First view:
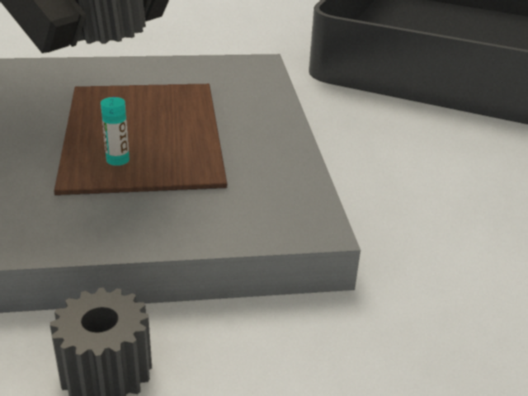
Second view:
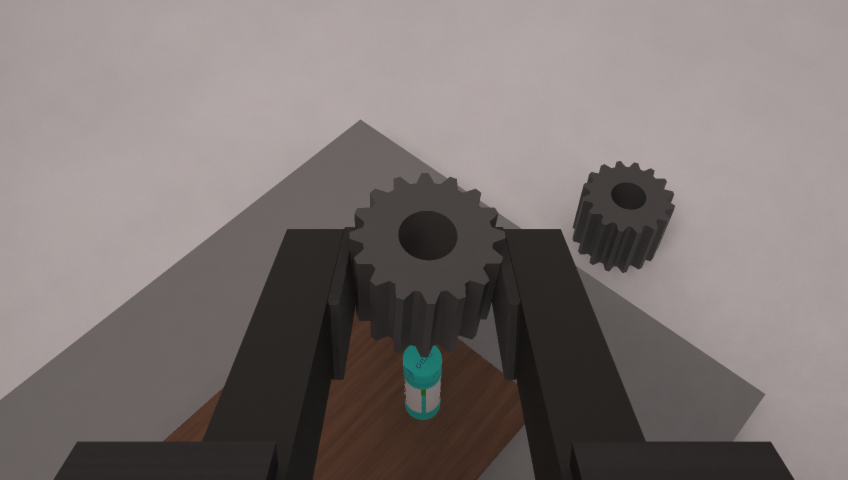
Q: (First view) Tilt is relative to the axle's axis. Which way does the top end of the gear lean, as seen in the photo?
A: Left
